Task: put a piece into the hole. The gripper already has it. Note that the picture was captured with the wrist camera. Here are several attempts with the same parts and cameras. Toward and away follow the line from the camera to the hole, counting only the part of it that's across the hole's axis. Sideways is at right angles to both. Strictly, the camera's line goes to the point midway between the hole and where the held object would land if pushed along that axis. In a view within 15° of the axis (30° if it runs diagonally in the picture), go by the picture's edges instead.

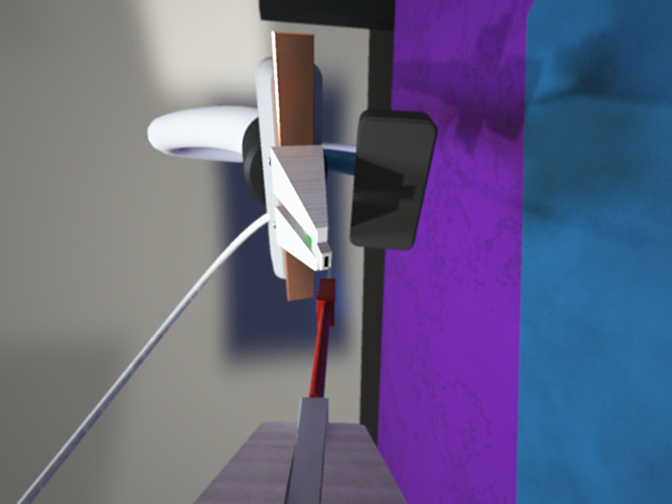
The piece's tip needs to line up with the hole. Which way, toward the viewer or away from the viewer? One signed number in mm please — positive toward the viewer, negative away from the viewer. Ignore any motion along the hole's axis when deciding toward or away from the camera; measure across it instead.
-1

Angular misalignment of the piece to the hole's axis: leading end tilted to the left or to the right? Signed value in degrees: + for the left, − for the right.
-11

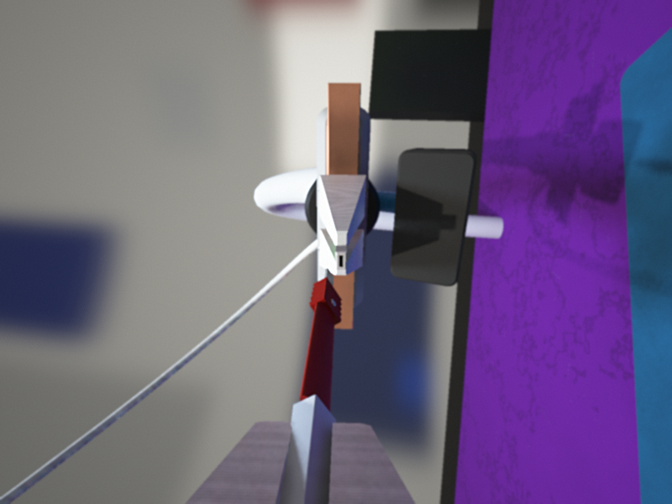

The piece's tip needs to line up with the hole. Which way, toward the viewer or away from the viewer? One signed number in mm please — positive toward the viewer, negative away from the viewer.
-1

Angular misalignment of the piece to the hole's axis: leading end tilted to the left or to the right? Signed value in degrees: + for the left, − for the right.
0

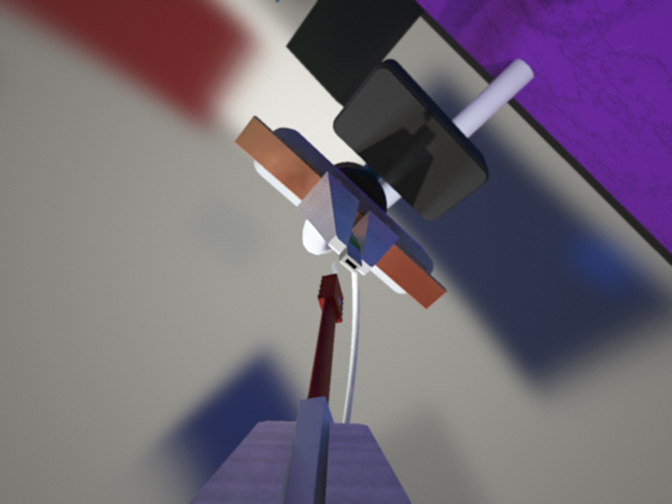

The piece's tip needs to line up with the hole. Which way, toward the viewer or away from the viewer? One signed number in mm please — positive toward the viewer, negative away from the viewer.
-1

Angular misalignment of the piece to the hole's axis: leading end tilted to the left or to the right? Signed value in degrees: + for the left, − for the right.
-1

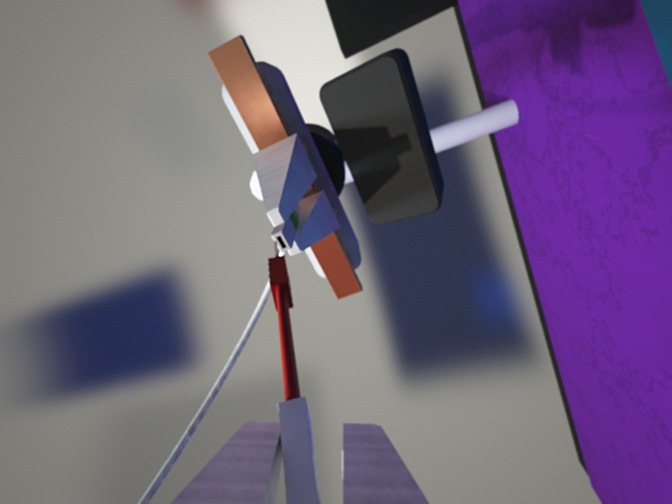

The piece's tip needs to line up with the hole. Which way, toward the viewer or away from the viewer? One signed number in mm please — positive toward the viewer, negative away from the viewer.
-1

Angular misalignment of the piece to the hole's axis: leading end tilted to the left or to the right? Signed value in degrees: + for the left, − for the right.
12

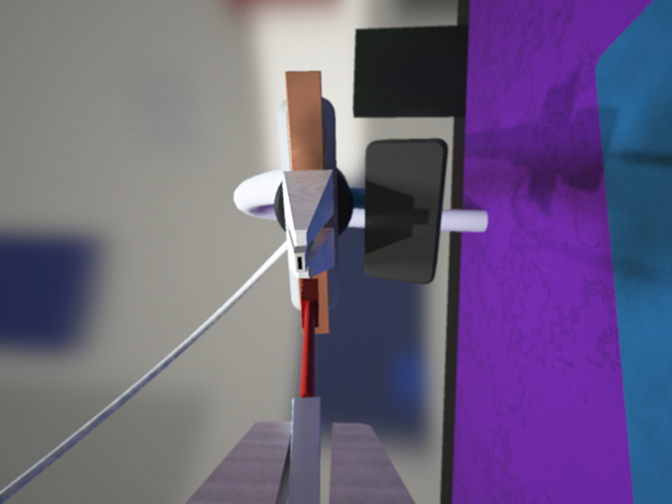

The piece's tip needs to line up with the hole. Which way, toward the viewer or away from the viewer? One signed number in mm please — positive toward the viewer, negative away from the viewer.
1

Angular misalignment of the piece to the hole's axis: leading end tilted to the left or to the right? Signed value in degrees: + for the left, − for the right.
3

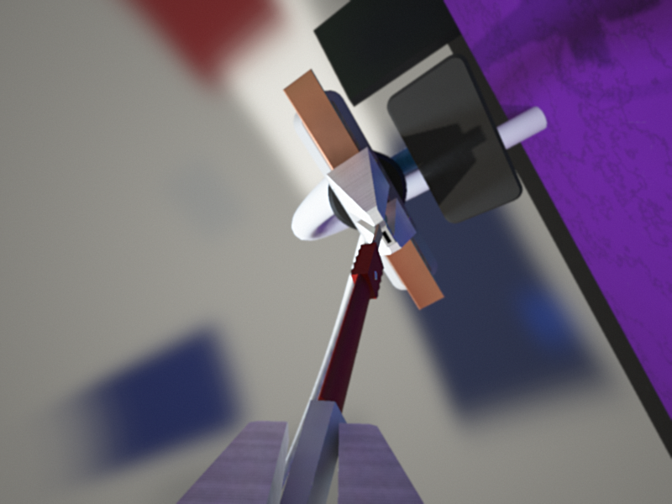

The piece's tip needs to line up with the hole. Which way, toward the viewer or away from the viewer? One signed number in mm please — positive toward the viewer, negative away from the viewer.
-7

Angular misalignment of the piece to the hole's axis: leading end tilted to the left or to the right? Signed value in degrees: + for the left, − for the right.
-19

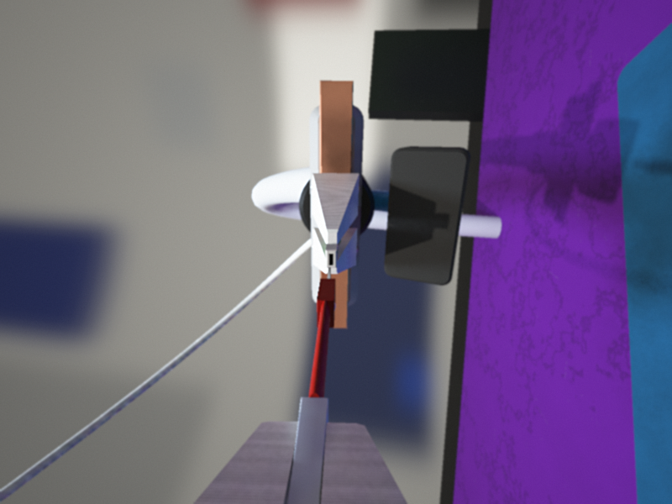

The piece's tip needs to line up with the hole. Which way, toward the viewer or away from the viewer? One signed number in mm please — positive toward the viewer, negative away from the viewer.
0

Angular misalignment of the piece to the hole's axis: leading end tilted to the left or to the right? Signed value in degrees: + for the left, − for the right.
0

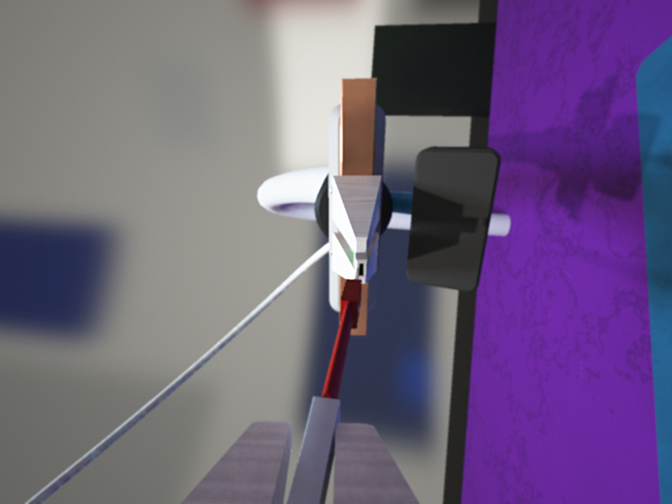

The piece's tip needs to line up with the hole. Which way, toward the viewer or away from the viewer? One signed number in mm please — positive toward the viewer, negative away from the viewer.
-1

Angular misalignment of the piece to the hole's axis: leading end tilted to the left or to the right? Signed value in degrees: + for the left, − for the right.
-7
